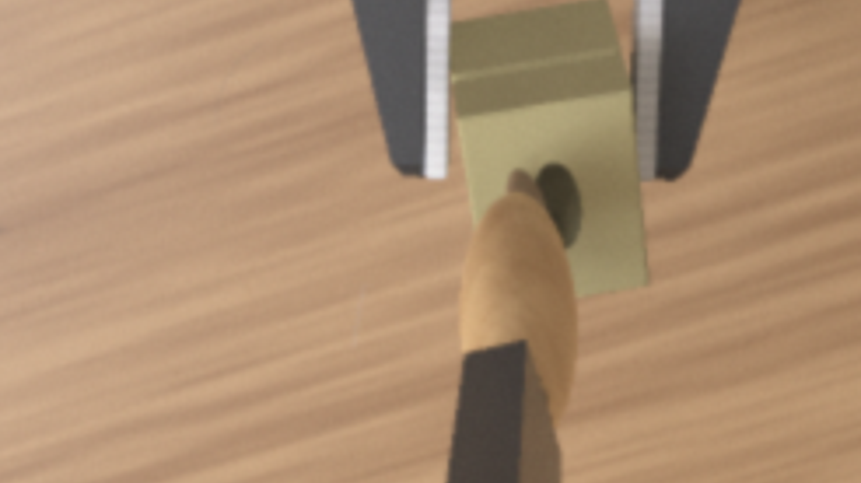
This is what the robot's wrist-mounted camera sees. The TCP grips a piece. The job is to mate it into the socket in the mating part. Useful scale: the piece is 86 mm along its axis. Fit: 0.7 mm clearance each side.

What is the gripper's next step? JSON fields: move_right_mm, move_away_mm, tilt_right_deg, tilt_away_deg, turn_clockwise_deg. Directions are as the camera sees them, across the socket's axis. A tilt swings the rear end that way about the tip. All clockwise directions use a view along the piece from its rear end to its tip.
{"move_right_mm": 3.1, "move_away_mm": 1.1, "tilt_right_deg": 6, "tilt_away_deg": 4, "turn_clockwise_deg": 8}
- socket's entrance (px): [557, 207]
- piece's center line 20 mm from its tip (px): [520, 303]
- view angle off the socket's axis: 31°
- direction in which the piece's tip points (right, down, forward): [0.07, -0.64, 0.77]
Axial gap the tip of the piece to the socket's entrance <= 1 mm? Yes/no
yes
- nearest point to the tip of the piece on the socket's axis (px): [557, 209]
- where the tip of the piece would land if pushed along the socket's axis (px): [526, 204]
